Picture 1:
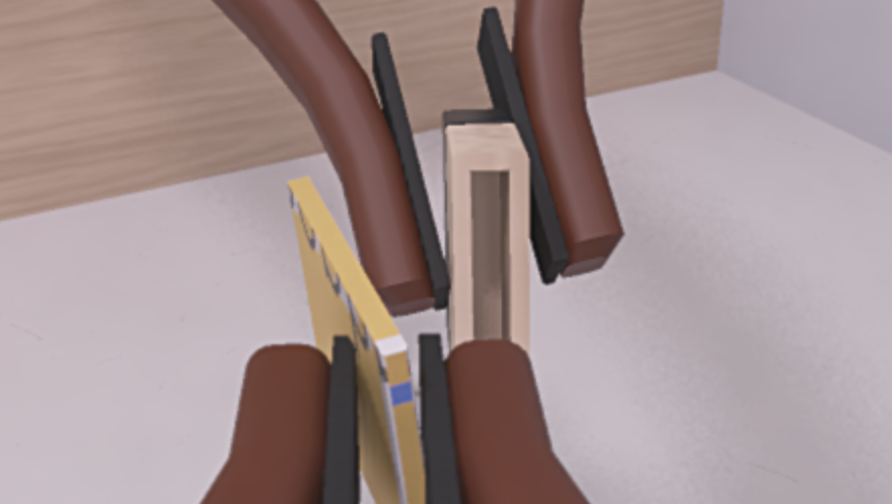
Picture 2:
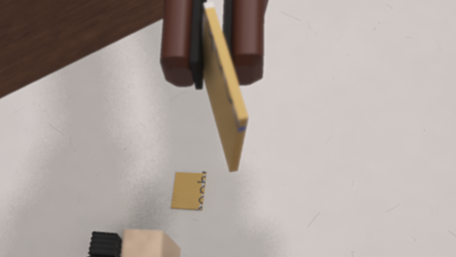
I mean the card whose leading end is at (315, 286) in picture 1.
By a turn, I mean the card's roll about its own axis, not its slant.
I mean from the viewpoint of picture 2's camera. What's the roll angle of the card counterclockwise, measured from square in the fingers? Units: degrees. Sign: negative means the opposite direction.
-6
